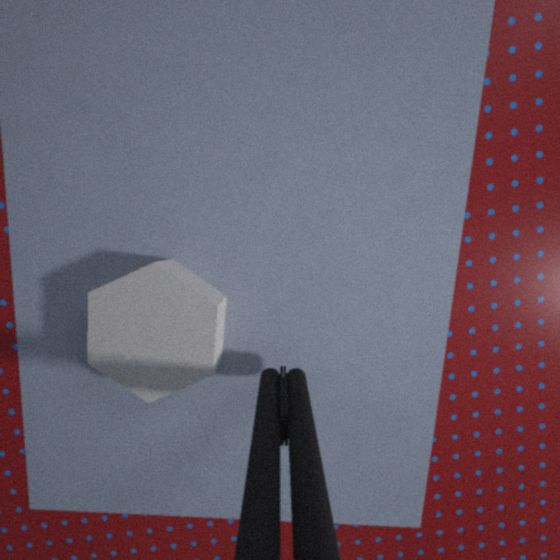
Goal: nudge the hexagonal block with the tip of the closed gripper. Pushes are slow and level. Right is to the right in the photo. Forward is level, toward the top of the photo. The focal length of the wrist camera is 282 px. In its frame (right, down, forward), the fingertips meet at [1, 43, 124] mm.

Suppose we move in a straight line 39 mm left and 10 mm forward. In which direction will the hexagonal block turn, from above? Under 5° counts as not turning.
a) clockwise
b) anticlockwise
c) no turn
a
